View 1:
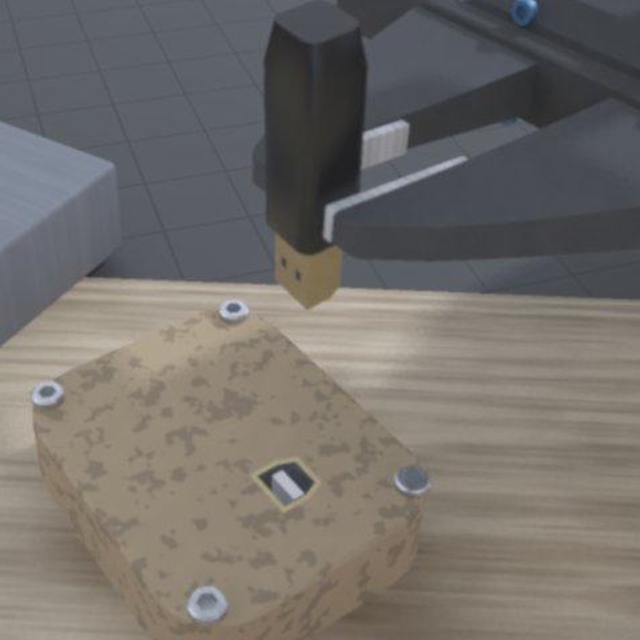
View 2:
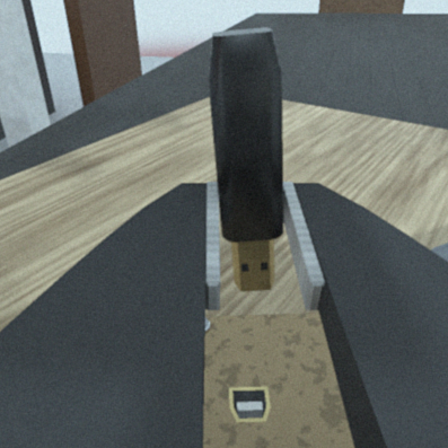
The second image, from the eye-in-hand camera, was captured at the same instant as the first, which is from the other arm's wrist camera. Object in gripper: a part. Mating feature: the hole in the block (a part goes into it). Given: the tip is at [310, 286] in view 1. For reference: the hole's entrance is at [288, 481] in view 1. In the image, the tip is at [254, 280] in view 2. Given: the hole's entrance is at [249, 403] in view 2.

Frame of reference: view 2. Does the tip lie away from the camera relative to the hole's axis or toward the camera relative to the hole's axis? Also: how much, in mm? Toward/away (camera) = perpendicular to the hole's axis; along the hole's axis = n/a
toward, 2.7 mm

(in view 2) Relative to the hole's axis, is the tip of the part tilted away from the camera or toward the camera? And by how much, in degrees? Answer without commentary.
toward, 4 degrees

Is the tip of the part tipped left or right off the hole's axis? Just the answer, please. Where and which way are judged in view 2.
right

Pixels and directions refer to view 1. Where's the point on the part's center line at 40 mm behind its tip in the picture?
[315, 61]

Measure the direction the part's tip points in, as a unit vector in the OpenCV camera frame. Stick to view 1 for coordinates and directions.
[0.02, 0.74, 0.67]

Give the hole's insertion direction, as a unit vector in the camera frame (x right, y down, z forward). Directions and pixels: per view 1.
[-0.01, 0.80, 0.60]

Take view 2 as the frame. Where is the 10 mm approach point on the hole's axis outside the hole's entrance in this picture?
[250, 378]

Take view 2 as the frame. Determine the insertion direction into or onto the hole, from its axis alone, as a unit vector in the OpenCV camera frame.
[0.03, 0.87, 0.50]

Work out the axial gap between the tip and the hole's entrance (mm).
43.3 mm

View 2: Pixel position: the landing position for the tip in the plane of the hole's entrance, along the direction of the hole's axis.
[250, 414]

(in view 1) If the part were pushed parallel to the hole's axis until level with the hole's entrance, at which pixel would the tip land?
[300, 474]

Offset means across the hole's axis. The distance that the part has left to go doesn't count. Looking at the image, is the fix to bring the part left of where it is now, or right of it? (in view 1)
The fix is to bring it left.

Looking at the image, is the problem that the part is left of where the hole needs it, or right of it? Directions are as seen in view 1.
It's right of it.
